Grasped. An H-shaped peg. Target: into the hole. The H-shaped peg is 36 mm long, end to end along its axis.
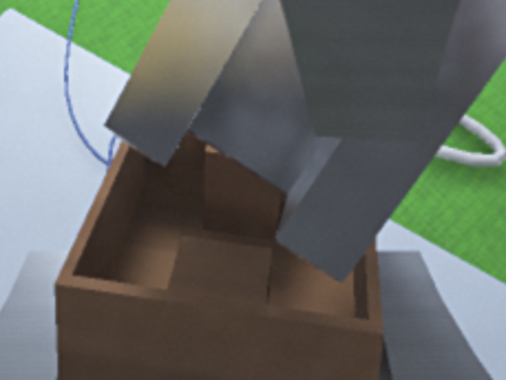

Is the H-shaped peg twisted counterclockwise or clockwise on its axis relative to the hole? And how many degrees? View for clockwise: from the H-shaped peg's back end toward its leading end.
Clockwise, 8°
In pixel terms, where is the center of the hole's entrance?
[235, 195]
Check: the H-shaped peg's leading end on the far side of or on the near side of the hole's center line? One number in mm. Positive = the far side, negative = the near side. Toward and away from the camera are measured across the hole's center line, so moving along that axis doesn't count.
-0.1
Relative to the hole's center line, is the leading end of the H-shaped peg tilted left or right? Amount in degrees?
Left, 25°
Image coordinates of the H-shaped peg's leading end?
[245, 138]
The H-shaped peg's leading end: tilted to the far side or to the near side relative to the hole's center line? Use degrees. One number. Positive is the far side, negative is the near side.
2
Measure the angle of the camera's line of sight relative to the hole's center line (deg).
51°
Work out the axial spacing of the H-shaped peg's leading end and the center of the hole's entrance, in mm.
8.0 mm
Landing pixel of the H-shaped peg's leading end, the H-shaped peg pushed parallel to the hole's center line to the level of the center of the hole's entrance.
[243, 196]
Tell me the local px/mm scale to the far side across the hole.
5.7
